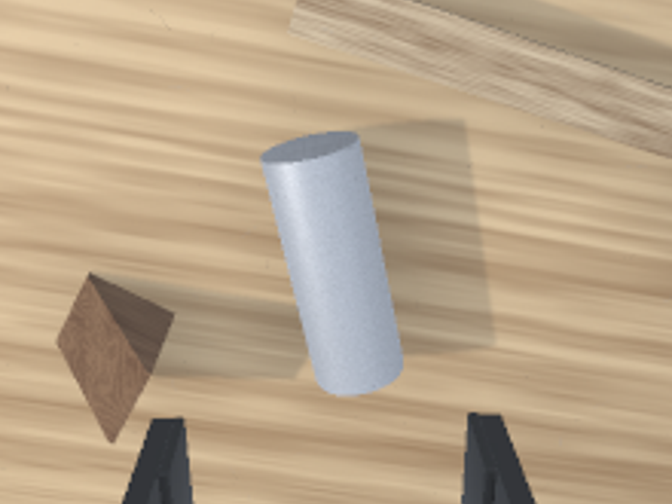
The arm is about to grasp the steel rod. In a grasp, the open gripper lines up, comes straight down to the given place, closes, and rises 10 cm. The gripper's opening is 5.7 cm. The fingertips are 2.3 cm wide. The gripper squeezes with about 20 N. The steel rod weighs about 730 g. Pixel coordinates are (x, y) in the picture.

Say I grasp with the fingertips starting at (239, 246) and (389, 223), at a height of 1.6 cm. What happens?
It's held firmly, and lifts cleanly.
